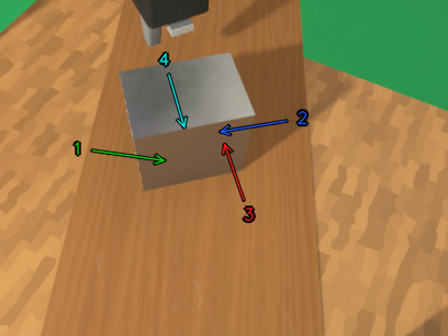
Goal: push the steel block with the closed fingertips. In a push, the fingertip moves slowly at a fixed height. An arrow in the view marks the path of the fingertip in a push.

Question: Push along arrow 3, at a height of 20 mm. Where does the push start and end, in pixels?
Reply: From (243, 200) to (224, 144)

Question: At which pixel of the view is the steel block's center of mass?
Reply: (185, 124)

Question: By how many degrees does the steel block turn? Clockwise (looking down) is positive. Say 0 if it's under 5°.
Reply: -27
